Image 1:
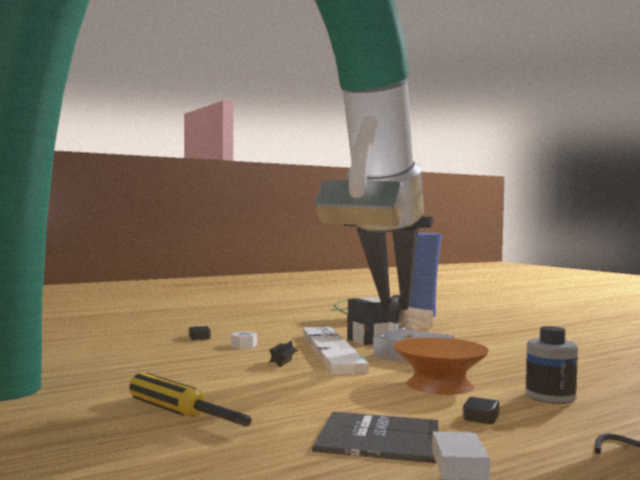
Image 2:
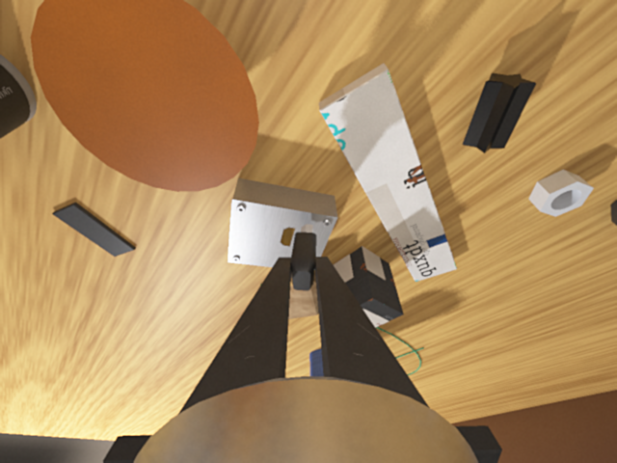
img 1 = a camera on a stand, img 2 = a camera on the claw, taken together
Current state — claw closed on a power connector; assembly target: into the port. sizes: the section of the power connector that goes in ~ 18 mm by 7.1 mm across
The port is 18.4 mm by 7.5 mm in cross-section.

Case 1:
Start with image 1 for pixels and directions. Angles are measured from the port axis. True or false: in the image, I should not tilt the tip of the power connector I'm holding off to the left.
True
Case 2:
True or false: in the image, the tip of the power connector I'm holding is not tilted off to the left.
False
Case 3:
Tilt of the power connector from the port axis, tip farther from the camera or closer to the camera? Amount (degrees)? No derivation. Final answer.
2.8 degrees farther
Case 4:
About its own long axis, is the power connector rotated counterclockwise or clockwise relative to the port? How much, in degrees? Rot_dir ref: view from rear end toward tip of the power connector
13.5 degrees counterclockwise
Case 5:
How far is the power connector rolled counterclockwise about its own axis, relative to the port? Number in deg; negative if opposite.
13.5
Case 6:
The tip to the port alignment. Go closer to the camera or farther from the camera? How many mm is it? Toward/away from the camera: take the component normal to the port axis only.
7 mm farther
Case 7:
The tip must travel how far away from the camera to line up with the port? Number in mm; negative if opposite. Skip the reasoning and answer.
7
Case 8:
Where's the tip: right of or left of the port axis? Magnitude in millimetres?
15 mm left
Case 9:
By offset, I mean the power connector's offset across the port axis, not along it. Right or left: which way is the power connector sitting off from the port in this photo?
left
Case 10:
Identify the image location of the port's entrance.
[408, 336]
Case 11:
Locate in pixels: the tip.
[393, 329]
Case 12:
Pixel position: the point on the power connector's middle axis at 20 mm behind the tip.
[395, 310]
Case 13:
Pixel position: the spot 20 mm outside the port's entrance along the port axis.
[408, 317]
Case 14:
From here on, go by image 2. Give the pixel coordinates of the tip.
[307, 234]
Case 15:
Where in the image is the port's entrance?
[287, 236]
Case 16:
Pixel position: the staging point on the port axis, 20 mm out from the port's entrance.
[286, 260]
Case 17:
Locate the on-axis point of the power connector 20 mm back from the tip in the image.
[304, 259]
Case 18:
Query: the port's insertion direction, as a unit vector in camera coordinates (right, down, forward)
[-0.02, -0.71, 0.70]
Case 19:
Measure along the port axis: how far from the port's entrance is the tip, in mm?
8 mm
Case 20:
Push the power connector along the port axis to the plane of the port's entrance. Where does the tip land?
[306, 225]
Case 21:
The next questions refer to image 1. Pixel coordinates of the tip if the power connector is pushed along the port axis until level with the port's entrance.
[393, 337]
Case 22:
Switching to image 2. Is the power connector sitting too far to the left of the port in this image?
No
